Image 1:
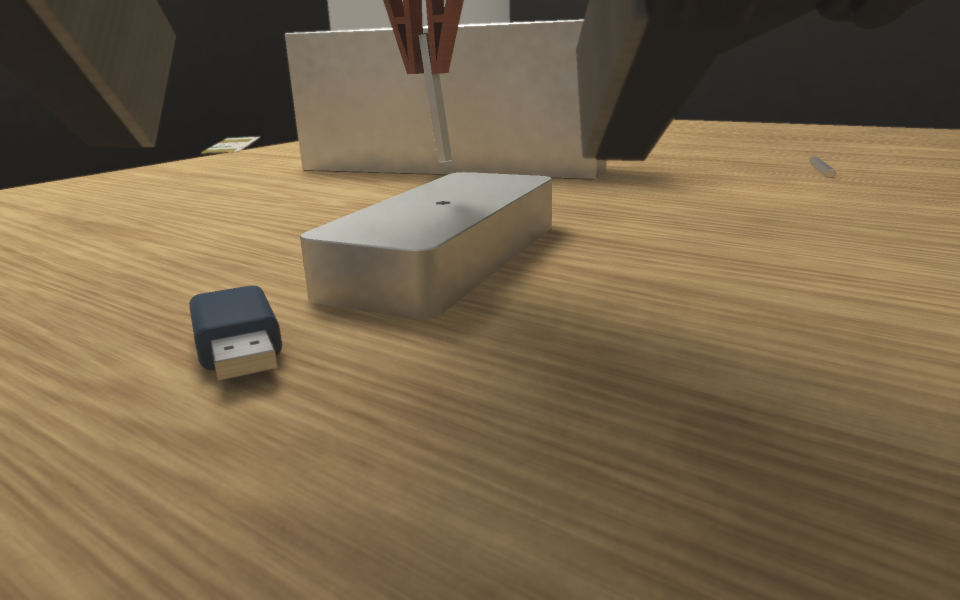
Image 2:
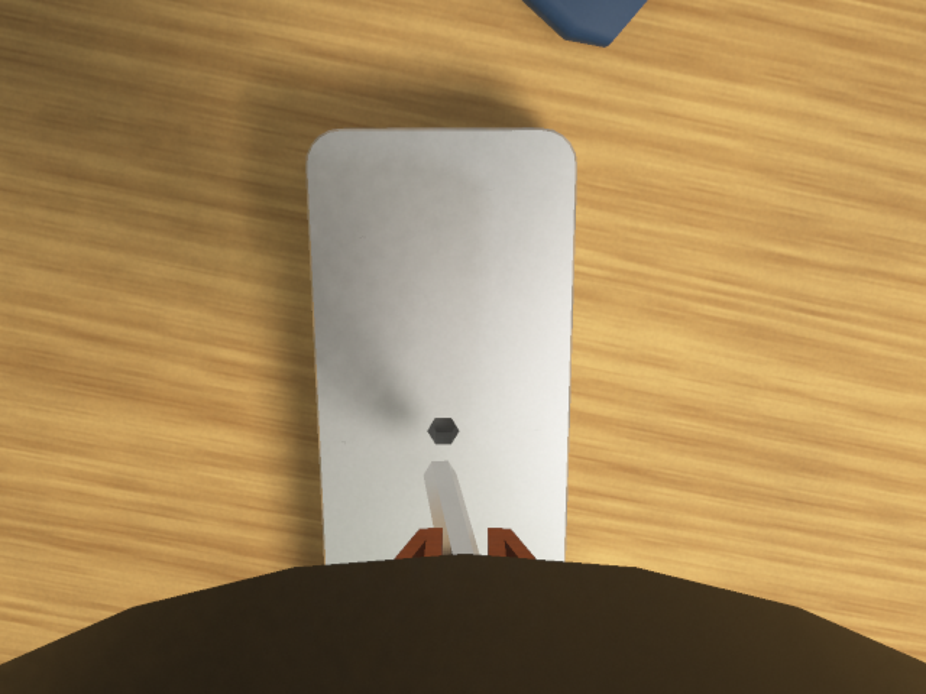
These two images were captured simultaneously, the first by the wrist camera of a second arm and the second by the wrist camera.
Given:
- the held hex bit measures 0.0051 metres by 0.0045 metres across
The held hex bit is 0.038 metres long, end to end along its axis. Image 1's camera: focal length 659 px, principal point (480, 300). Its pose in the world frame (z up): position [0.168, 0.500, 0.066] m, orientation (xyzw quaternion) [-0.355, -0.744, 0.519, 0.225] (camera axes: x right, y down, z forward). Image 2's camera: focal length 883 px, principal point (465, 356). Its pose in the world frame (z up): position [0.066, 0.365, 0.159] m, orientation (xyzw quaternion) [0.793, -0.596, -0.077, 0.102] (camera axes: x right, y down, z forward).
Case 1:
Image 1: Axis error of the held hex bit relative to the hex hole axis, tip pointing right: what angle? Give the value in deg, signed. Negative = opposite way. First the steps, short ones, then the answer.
Tip at (445, 161)
30 mm back along its center line: (430, 62)
If it were straight, that would be at (440, 61)
The difference has a component of 10.1 px left
At about 3.29 px/mm, that's 10.1 / 3.29 = 3.1 mm
Its back end leans asin(3.1 / 30) = 6° that way, so its tip points right
So: 6
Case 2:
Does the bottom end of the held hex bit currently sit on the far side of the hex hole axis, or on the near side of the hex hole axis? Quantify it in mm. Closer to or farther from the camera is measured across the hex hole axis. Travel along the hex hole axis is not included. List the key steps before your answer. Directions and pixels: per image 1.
Image 1: tip at (445, 161), hex hole at (443, 202)
Image 2: tip at (439, 473), hex hole at (443, 430)
Let g be the gap along the axis, d the offset away from image 1's camera, and s the offset to the right in image 1
s ≈ 1.4 mm
In image 1 it looks 13.0 mm out along the axis: 0.98 g + 0.22 d = 13.0
In image 2 it looks 6.6 mm out along the axis: 0.34 g + 0.8 d + 0.5 s = 6.6
Solving: g = 12.8 mm, d = 1.9 mm
So: Far side, 1.9 mm
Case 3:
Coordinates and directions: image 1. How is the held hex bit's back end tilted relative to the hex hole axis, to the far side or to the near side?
Far side
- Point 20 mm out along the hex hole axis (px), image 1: (439, 139)
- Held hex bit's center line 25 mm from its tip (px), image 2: (458, 550)
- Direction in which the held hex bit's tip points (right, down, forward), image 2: [-0.12, -0.26, 0.96]
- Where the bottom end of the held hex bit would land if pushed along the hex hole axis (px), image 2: (441, 444)
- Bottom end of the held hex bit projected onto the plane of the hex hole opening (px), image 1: (447, 201)
